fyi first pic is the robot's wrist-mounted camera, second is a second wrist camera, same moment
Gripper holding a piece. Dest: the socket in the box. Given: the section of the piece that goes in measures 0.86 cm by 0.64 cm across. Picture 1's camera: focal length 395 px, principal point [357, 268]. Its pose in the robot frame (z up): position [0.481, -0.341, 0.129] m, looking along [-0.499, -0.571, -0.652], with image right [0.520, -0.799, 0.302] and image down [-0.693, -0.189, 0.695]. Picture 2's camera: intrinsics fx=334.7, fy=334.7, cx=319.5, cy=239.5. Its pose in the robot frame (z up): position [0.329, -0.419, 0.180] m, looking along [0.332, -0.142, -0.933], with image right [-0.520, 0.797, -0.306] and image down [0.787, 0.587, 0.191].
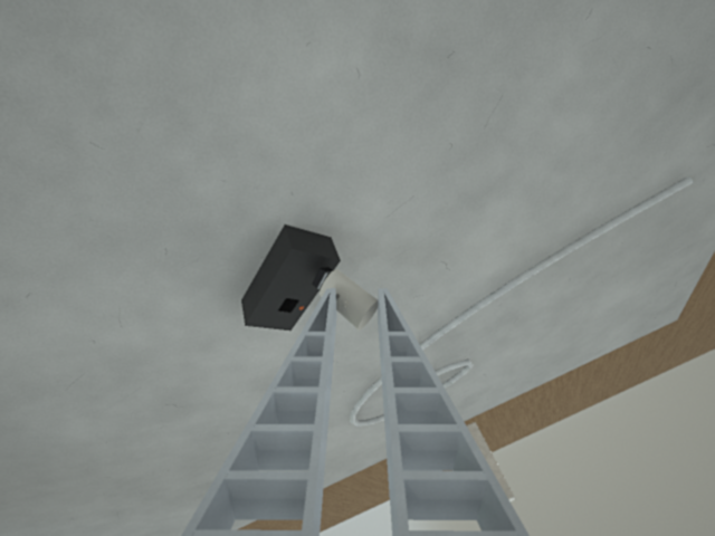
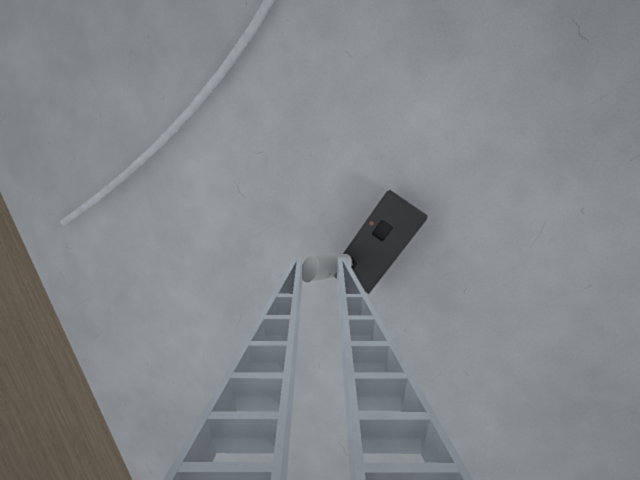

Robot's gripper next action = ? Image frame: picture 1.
Tilt the piece's tail end 29 degrees to the left and 11 degrees toward the viewer, pivoting on its tip. Turn it 4 degrees anticlockwise, as seen from its tail end. Move the piece 16.7 mm to the left and 16.9 mm away from the viewer. Then slide it straight in.
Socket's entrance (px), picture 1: [288, 305]
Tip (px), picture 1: [320, 275]
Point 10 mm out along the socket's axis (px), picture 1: [293, 323]
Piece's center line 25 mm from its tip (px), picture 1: [363, 311]
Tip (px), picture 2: [350, 265]
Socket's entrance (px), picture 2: [382, 230]
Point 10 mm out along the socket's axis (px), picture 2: [379, 234]
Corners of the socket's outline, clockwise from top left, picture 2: [381, 219], [393, 227], [382, 242], [371, 234]
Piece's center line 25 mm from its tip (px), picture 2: [313, 268]
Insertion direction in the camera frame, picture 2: [0.31, -0.19, 0.93]
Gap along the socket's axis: 2.6 mm
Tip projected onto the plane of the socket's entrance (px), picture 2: [351, 263]
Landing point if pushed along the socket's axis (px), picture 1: [318, 270]
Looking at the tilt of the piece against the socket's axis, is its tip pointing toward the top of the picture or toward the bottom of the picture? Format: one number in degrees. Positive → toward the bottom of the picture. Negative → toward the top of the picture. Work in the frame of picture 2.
7
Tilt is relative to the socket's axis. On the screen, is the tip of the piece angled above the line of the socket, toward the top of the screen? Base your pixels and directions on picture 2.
No
